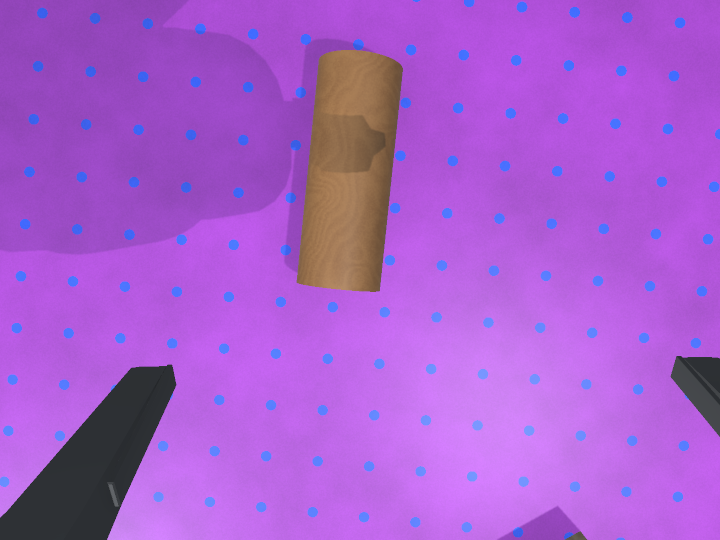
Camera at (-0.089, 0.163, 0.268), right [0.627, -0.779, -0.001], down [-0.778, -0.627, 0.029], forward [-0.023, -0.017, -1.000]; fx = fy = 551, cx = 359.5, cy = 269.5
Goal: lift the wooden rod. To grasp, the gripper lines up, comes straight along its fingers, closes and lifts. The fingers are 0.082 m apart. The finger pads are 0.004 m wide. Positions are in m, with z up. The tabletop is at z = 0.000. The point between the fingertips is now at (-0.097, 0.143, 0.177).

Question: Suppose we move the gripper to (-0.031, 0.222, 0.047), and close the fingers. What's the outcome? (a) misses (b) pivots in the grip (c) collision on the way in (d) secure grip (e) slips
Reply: a

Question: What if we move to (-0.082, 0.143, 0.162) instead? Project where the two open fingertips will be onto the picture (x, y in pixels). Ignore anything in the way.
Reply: (251, 295) and (679, 287)

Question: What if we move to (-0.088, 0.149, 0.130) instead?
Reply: (240, 289) and (568, 283)

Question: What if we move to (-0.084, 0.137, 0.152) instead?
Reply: (273, 316) and (664, 309)

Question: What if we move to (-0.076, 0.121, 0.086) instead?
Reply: (359, 306) and (607, 302)

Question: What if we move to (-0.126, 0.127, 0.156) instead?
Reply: (185, 508) and (587, 501)

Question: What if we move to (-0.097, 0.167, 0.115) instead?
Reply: (182, 271) and (478, 266)
